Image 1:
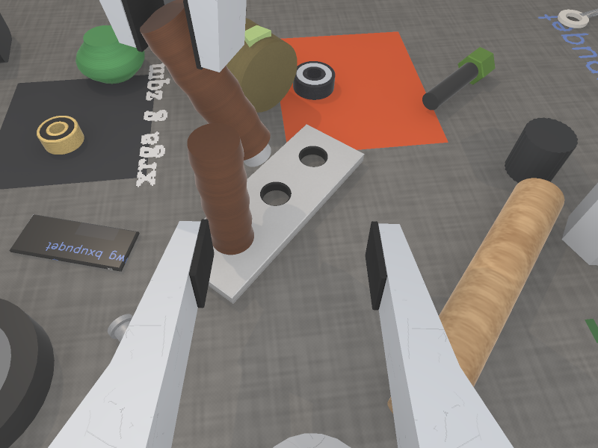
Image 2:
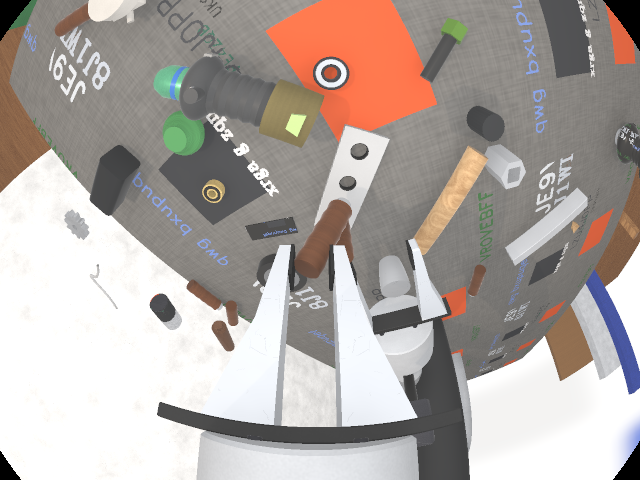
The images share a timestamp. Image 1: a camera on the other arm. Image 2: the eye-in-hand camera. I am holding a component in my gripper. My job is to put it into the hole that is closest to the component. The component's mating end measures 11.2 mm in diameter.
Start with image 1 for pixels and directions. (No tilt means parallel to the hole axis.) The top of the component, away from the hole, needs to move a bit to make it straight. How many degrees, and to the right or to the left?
24.1° to the right
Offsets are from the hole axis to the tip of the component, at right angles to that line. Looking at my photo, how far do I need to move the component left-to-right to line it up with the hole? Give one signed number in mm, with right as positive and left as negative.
+5.8 mm
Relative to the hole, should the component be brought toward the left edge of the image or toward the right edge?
It should be brought toward the right edge.
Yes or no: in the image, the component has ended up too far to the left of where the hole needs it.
Yes
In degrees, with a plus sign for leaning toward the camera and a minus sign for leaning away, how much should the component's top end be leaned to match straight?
+6.5°
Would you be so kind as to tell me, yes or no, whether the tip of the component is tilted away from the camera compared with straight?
No
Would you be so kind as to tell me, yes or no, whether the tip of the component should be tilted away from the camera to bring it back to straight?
Yes
